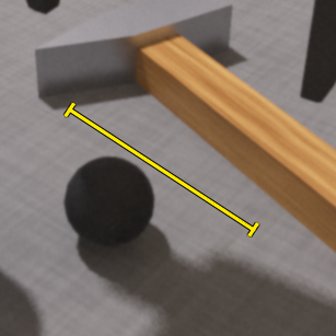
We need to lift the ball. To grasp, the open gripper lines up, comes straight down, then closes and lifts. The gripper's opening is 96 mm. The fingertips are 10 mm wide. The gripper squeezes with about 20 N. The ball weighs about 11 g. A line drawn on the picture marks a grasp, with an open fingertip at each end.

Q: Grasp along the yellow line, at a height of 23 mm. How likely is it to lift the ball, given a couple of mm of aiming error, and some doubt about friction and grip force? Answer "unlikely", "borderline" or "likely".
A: unlikely
